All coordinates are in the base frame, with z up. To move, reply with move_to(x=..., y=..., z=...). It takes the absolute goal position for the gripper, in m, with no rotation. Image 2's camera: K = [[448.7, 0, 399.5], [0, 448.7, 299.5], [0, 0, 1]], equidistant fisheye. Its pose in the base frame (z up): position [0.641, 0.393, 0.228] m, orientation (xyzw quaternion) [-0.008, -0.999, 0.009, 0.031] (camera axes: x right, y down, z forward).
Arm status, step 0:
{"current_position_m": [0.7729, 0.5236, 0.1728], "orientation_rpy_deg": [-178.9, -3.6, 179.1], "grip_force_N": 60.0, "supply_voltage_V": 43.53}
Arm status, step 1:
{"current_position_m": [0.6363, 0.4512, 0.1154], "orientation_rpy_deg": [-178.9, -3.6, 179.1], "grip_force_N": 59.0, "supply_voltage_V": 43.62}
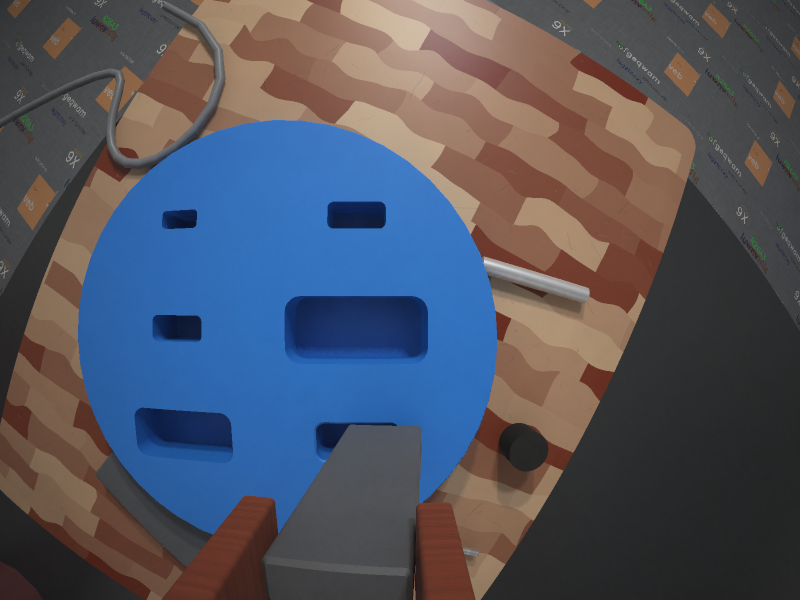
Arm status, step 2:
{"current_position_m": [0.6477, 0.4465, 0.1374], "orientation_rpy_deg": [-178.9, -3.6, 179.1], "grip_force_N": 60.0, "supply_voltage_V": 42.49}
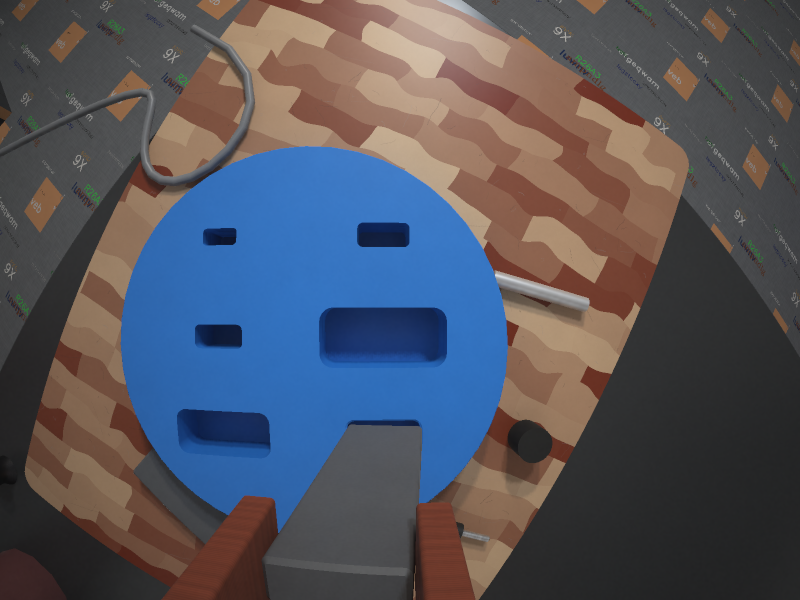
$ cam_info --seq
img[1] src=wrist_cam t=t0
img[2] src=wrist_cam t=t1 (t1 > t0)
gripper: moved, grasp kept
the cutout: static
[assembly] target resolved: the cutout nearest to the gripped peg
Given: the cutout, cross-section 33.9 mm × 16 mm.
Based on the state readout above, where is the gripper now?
[0.6477, 0.4465, 0.1374]
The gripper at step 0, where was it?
[0.7729, 0.5236, 0.1728]
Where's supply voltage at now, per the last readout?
42.49 V
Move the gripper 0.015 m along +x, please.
move_to(x=0.6627, y=0.4465, z=0.1374)
